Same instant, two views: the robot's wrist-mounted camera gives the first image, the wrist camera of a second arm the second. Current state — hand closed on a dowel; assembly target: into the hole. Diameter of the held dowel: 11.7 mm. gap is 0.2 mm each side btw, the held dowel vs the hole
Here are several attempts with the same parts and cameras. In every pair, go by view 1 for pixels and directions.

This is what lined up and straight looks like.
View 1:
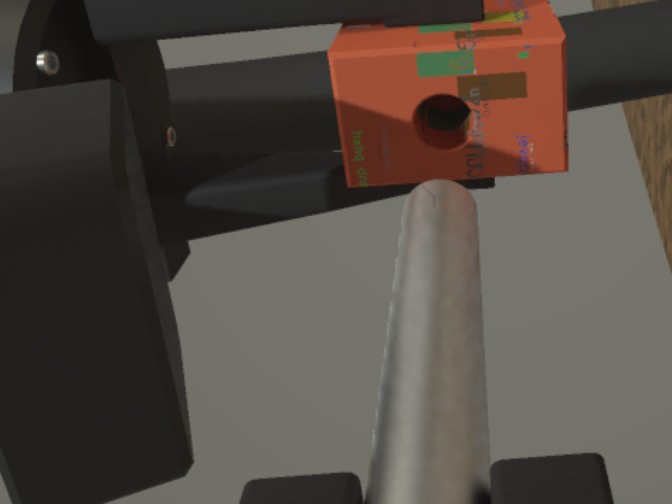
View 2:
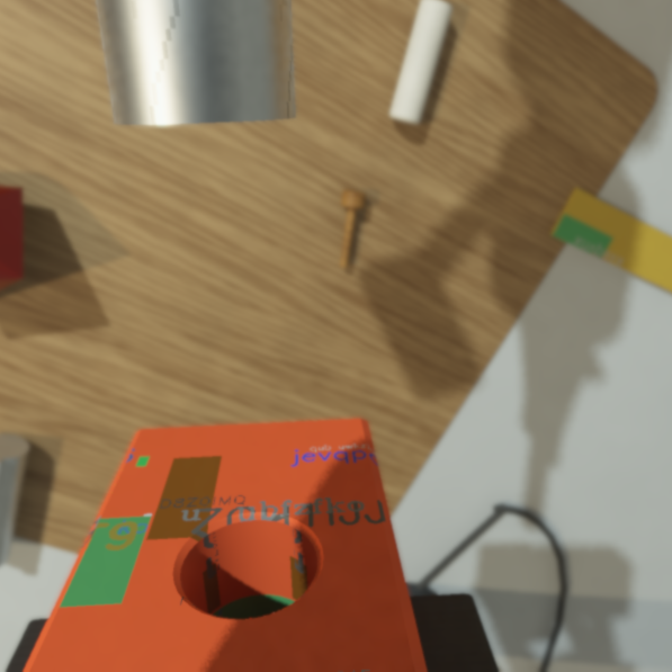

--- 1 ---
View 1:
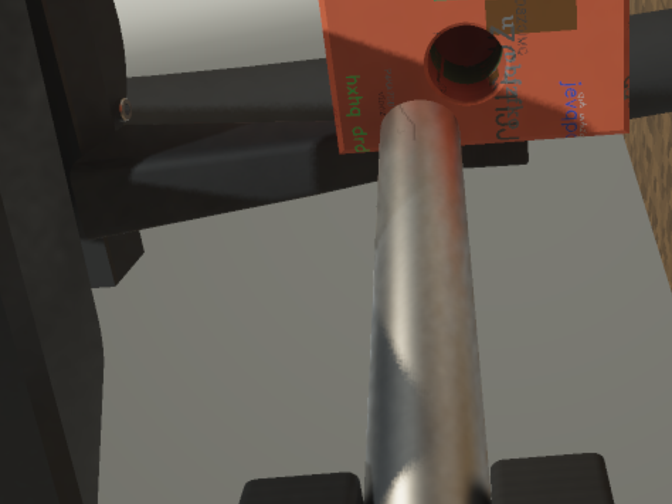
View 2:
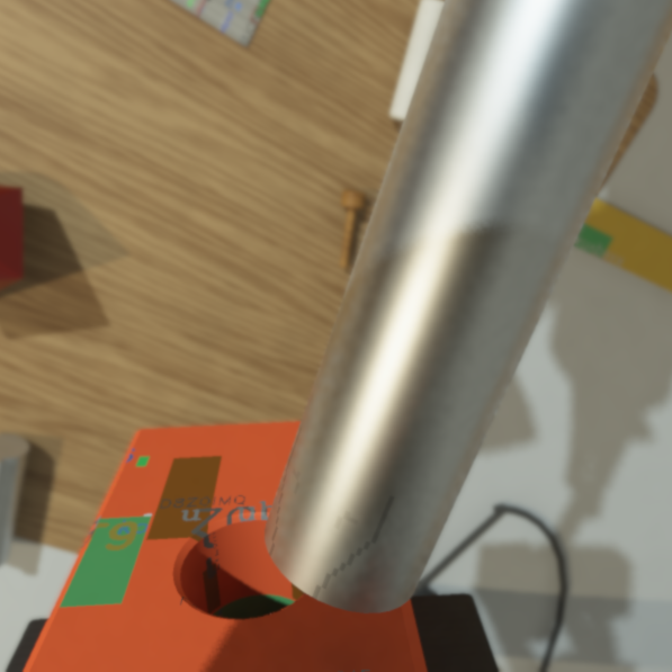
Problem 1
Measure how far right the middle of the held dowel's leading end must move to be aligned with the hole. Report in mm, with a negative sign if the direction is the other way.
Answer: +6

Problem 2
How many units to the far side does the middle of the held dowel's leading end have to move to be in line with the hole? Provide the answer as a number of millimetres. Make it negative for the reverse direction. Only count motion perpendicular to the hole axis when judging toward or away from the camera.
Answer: -9

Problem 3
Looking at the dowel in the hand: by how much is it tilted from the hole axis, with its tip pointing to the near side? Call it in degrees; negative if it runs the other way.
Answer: +19
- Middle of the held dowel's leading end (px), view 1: [420, 131]
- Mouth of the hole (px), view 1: [466, 64]
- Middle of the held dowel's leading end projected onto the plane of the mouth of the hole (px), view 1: [422, 116]

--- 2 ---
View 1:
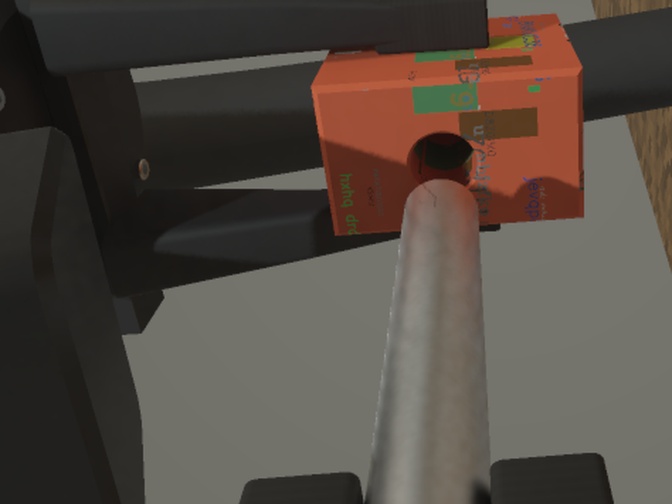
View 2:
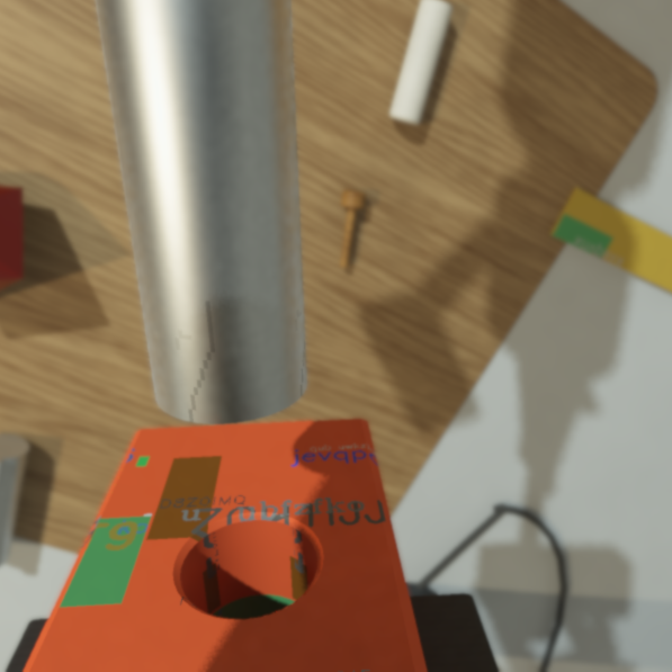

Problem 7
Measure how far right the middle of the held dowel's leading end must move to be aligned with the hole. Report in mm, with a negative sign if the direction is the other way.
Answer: 0

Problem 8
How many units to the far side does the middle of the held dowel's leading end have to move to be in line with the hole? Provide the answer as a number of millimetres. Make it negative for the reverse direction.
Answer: 0

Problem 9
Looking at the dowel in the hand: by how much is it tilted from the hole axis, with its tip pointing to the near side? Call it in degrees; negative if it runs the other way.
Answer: 0
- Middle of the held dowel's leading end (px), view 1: [441, 212]
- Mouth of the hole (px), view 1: [443, 164]
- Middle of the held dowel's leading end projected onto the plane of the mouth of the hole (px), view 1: [443, 164]

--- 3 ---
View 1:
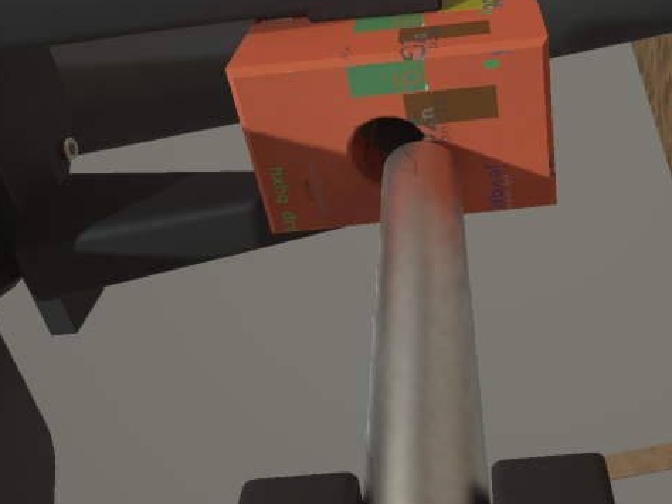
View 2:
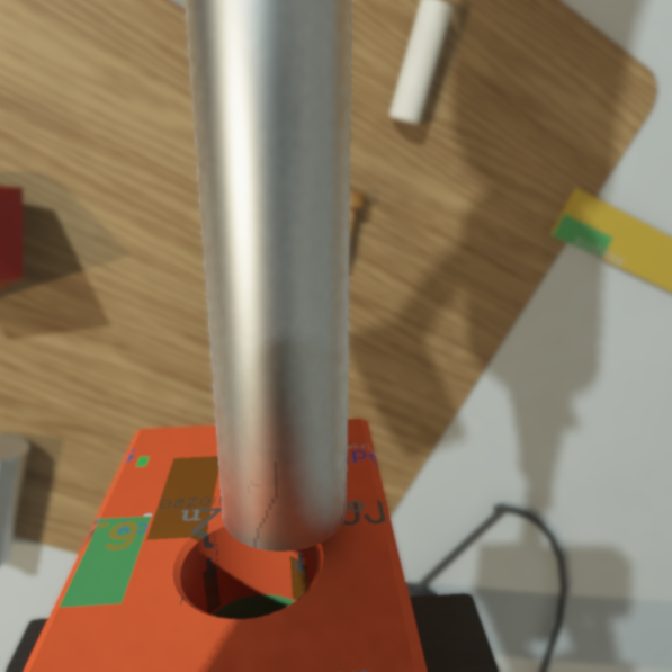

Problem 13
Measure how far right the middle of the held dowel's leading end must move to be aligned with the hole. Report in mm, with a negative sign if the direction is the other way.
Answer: -5

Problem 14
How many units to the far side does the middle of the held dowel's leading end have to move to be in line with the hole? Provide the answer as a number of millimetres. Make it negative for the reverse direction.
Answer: -2

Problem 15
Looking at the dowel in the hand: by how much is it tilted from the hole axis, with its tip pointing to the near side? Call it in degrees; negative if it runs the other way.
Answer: +1
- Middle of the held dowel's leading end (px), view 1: [421, 173]
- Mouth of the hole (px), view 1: [389, 153]
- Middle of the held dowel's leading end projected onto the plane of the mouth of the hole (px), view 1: [421, 167]
